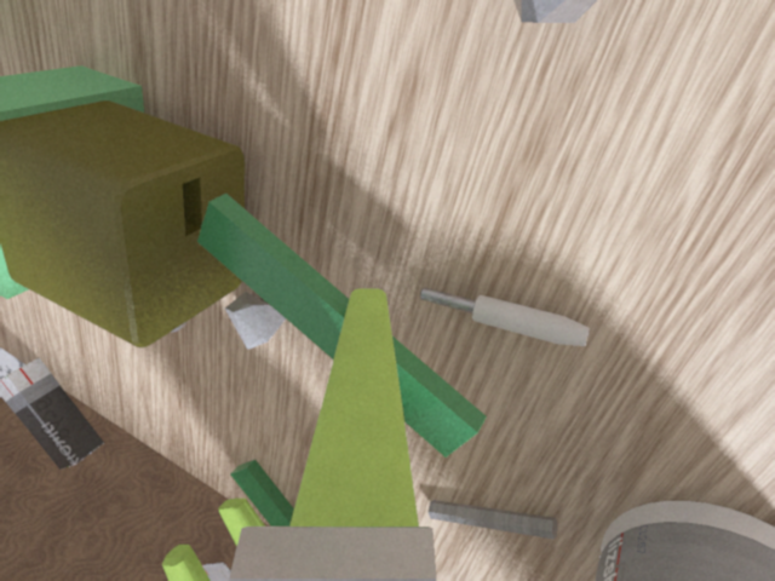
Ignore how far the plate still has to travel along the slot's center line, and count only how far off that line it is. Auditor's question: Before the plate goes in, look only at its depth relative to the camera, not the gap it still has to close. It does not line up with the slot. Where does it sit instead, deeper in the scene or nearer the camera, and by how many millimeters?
Nearer the camera, 1 mm

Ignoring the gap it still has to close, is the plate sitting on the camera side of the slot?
Yes

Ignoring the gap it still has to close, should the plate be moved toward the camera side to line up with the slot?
No

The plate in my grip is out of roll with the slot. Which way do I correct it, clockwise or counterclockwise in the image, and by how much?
Clockwise, by 4°.

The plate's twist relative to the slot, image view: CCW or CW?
CCW

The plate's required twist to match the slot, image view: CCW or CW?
CW

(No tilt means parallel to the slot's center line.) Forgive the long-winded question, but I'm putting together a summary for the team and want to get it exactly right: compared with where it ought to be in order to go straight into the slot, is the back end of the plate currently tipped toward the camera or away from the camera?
Away

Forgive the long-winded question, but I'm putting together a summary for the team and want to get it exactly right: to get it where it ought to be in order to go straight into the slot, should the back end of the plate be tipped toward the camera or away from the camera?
Toward

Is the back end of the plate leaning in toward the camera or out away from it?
away

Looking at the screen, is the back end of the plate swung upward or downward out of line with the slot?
downward

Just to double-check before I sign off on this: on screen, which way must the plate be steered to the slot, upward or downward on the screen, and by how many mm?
Upward, 1 mm
